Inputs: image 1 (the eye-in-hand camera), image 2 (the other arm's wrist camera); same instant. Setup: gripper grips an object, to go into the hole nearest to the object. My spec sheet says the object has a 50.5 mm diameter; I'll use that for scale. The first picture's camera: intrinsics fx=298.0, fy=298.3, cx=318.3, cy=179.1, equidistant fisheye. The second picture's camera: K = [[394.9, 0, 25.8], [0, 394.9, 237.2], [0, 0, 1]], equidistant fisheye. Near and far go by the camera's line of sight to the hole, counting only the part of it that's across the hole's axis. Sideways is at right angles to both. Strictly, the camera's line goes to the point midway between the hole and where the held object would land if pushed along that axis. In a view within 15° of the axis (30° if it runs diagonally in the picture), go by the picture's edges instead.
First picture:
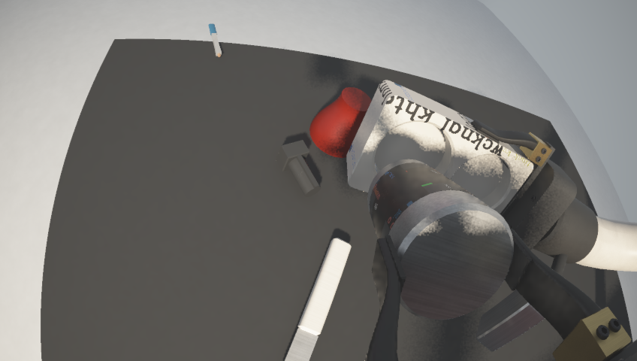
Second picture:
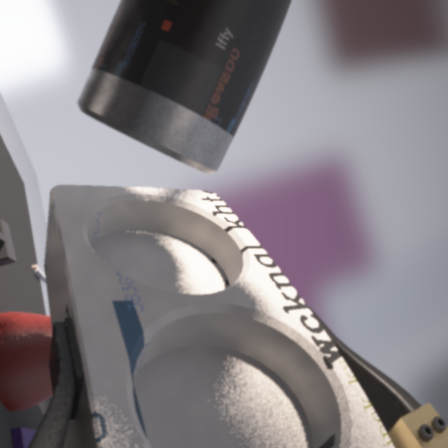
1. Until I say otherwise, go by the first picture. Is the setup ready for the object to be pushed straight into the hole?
Not yet. Tilt the object's back end 8.6° left and 18.9° farther from the camera, pivoting on its leading end. Move the object 14.4 mm right and 3.3 mm closer to the camera. Then slide it straight in.
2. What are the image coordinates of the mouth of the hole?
(414, 160)
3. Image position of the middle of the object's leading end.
(405, 197)
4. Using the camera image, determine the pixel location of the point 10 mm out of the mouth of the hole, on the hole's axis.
(417, 167)
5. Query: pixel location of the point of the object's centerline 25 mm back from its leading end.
(415, 210)
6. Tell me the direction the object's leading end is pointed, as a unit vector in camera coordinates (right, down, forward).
[0.06, -0.23, 0.97]
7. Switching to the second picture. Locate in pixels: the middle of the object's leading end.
(145, 139)
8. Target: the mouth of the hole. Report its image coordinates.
(168, 235)
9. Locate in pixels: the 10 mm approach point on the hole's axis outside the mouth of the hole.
(175, 210)
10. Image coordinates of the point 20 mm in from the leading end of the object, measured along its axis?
(170, 84)
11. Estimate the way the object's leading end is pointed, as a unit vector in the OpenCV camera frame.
[-0.36, 0.84, 0.40]
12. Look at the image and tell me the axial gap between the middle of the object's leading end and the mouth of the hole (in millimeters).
31.9
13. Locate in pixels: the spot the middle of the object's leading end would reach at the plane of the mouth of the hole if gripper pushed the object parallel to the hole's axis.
(129, 223)
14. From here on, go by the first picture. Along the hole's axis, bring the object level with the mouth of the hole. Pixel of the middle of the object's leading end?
(397, 170)
